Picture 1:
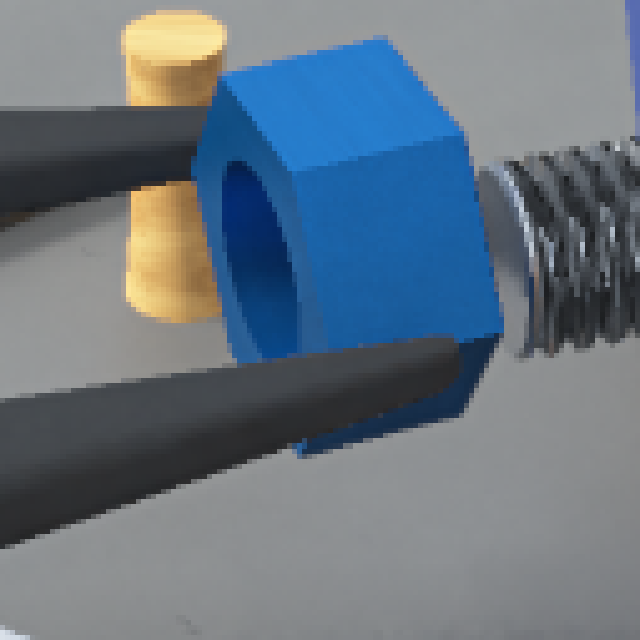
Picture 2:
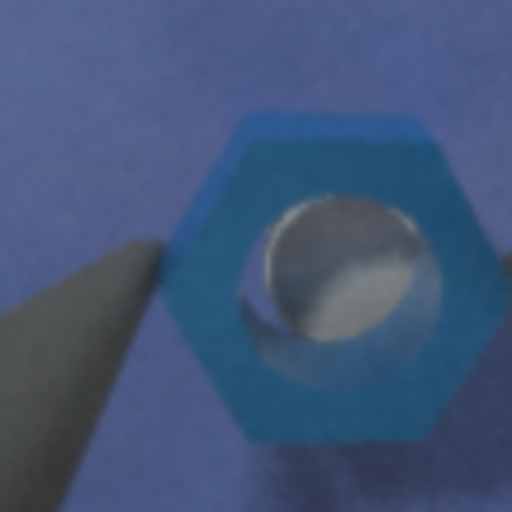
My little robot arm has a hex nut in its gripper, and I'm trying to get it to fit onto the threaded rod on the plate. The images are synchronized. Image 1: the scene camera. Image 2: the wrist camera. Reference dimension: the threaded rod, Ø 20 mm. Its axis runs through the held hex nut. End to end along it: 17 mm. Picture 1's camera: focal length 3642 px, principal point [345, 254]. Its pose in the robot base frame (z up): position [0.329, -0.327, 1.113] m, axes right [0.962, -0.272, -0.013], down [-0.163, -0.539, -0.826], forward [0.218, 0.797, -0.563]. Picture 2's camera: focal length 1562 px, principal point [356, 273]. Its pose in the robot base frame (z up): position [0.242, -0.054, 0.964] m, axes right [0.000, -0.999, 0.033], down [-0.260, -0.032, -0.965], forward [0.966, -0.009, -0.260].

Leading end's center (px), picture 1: [426, 226]
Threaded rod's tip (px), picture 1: [498, 262]
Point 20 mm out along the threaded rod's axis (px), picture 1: [296, 296]
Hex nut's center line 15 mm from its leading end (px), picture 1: [279, 262]
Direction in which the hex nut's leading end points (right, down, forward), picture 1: [0.93, -0.23, 0.30]
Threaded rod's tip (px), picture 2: [346, 271]
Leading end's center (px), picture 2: [325, 253]
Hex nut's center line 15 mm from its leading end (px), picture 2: [339, 290]
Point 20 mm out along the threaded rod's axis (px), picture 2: [345, 320]
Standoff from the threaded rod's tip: 6.4 mm
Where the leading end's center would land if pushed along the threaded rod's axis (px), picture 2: [326, 239]
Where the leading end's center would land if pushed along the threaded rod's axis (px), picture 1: [491, 215]
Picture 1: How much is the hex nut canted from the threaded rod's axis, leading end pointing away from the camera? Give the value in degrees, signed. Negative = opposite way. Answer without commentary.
5
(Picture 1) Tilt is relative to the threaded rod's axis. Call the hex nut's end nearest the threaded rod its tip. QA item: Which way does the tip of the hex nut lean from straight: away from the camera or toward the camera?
The tip leans 5° away from the camera.
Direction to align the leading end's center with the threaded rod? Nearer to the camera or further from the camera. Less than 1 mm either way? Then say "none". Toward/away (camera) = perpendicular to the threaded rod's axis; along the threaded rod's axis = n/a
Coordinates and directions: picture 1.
none
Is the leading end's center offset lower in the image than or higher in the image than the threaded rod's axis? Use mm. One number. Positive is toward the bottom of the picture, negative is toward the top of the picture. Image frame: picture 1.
-4.5
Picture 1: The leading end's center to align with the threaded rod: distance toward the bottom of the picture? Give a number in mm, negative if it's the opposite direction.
4.5
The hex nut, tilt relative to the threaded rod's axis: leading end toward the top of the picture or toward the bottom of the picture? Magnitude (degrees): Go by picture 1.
Up, 4°
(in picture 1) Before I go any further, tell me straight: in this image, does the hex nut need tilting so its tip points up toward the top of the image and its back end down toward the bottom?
No
